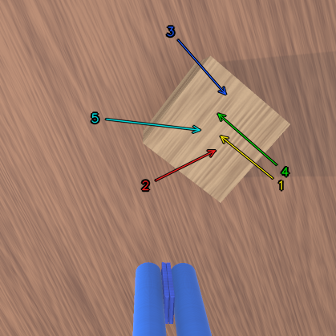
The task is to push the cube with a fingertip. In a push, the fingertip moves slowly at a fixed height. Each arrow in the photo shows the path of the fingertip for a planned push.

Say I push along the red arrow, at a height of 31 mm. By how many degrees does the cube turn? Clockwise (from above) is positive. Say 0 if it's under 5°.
-34
